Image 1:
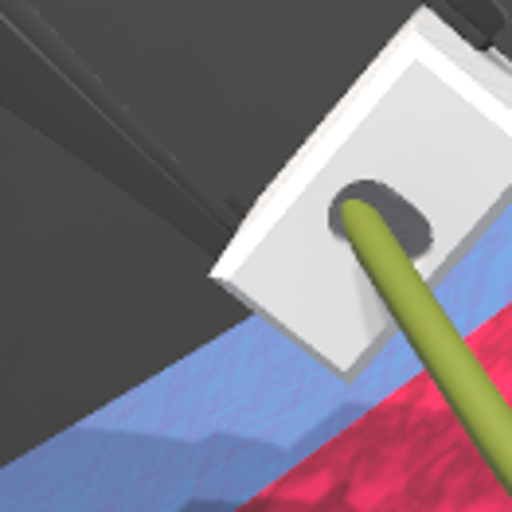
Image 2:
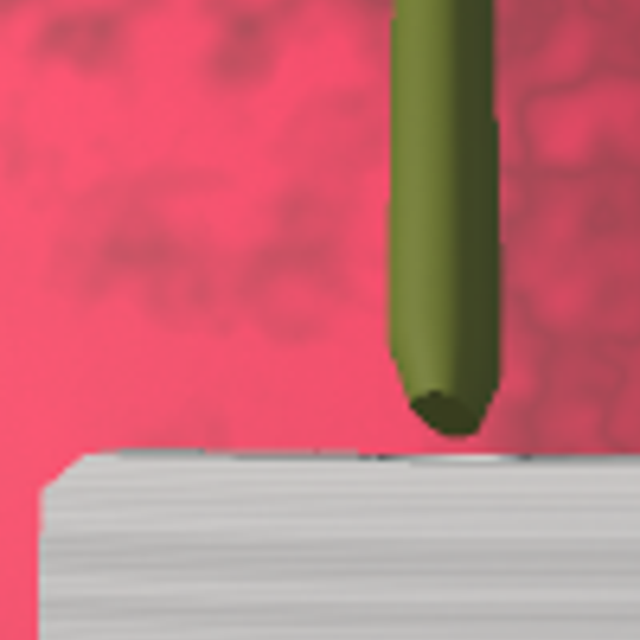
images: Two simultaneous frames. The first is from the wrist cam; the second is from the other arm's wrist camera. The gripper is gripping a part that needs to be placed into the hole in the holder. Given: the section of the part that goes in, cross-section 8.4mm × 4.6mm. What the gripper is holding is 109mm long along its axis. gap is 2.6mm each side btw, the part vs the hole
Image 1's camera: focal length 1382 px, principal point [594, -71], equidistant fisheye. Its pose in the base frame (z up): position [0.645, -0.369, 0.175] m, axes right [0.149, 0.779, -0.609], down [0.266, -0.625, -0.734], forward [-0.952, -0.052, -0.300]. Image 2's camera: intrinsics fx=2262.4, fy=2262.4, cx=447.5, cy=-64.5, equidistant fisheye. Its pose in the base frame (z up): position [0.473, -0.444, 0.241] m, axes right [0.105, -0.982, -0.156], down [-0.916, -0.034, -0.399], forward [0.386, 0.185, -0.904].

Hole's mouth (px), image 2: [445, 457]

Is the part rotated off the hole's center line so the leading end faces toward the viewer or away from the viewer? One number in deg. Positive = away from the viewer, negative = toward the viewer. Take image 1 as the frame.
-13
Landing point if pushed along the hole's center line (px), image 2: [445, 459]
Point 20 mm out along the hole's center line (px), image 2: [449, 112]
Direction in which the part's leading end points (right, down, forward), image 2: [0.00, 0.70, -0.72]
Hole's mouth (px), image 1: [380, 228]
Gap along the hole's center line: 2.5 mm

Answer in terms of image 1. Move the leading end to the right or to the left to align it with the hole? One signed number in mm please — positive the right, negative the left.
3.5
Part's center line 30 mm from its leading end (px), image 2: [444, 25]
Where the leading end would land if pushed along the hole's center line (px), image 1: [356, 209]

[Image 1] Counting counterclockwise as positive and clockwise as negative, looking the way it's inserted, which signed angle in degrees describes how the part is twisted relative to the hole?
-32°

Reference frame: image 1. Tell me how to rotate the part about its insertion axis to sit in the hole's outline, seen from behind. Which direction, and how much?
Counterclockwise, 32 degrees
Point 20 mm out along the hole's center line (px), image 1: [365, 280]
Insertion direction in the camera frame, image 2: [-0.01, 0.98, -0.20]
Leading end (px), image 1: [354, 214]
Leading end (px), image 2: [446, 415]
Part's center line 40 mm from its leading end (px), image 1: [501, 440]

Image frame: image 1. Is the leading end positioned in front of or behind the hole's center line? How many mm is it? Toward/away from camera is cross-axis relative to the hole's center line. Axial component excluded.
In front, 1.4 mm

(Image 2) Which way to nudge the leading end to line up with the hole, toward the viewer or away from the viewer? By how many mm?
Away, 3.8 mm
